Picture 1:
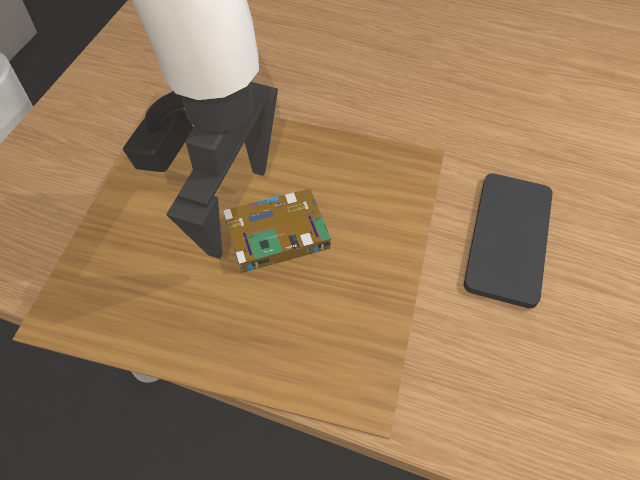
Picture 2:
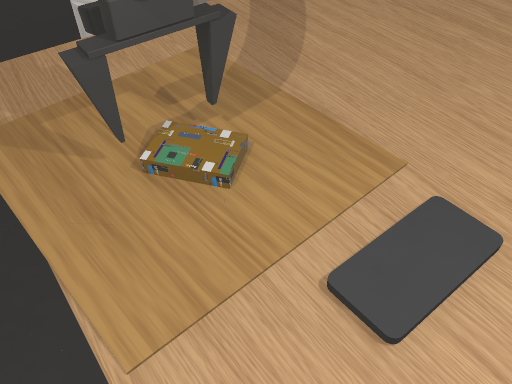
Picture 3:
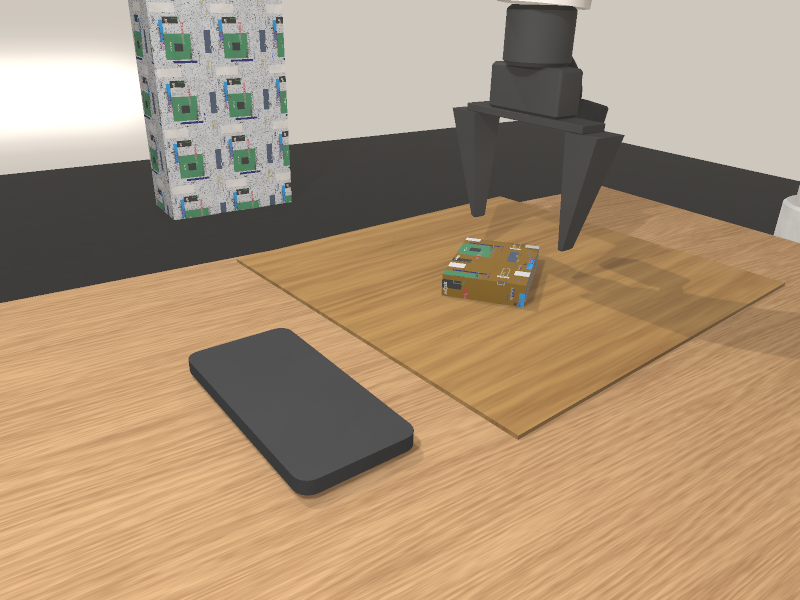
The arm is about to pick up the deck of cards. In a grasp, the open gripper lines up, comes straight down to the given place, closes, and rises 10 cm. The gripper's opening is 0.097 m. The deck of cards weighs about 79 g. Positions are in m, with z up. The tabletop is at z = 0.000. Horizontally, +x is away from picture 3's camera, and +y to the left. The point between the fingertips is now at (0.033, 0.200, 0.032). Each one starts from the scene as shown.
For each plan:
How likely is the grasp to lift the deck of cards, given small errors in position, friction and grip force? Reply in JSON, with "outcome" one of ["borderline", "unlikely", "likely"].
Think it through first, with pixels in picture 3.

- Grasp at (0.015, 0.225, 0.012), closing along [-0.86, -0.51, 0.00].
Open fingertips: (455, 244) and (528, 283)
Their height above the table: 0.012 m
Way in: a finger hits the deck of cards at (529, 275).
Answer: {"outcome": "unlikely"}

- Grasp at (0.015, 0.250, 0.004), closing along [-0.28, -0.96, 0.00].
Open fingertips: (401, 262) and (516, 277)
Their height above the table: 0.004 m
Way in: a finger hits the deck of cards at (519, 259).
Answer: {"outcome": "unlikely"}

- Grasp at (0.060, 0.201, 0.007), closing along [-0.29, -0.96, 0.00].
Open fingertips: (456, 242) and (565, 255)
Their height above the table: 0.007 m
Way in: clear.
Between the pads: nothing. They close 0.008 m to the side of it.
Answer: {"outcome": "unlikely"}

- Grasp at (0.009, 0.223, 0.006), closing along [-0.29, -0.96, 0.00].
Open fingertips: (433, 263) and (551, 279)
Their height above the table: 0.006 m
Way in: clear.
The fingers overlap it by 0.012 m from their tips.
Width at the pads: 0.062 m
Once gripped, the pads press on it head-on.
Weight: about 79 g
Center of mass: (492, 269), 0.003 m horizontally from the middle of where it's gripped
The pads can hold that.
Answer: {"outcome": "likely"}

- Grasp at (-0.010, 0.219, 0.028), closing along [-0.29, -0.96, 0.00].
Open fingertips: (442, 247) and (567, 263)
Their height above the table: 0.028 m
Way in: clear.
Between the pads: nothing. They close 0.010 m short of it.
Answer: {"outcome": "unlikely"}
